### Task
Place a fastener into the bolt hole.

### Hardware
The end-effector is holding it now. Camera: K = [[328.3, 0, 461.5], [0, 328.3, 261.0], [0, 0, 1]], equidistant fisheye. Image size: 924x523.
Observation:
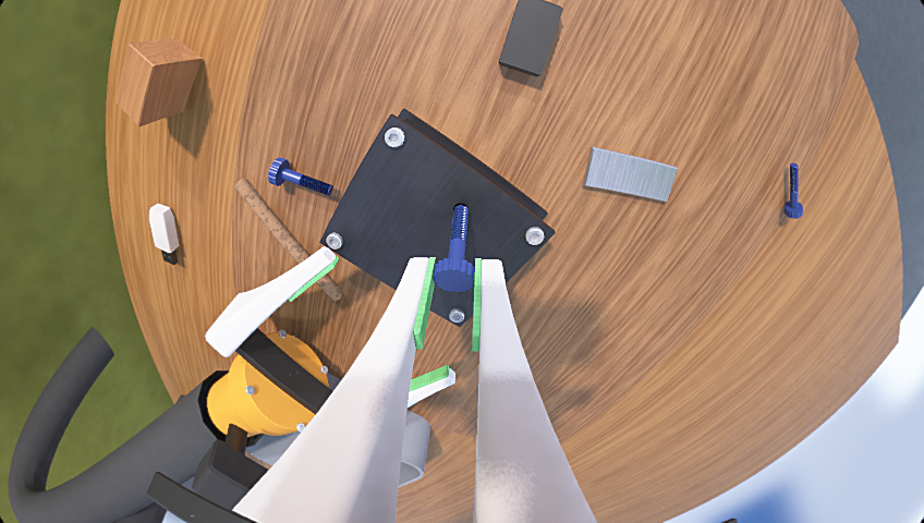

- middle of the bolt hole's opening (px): (460, 210)
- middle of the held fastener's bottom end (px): (461, 210)
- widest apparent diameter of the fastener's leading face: 14 px
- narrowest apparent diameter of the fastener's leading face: 10 px
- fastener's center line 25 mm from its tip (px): (454, 272)
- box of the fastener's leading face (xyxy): [454, 205, 468, 215]
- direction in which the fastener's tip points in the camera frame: [0.08, -0.81, 0.58]
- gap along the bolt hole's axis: 0.0036 m
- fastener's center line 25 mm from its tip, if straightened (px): (454, 247)
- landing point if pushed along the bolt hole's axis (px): (462, 206)
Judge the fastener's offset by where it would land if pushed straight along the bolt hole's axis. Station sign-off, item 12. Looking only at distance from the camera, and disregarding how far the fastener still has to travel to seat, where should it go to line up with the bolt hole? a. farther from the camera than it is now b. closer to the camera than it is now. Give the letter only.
a
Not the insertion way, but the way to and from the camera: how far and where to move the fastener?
1.6 mm farther from the camera
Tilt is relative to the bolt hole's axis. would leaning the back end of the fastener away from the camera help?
no
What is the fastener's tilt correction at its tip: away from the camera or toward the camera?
The tip needs 22° away from the camera.
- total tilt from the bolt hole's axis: 22°
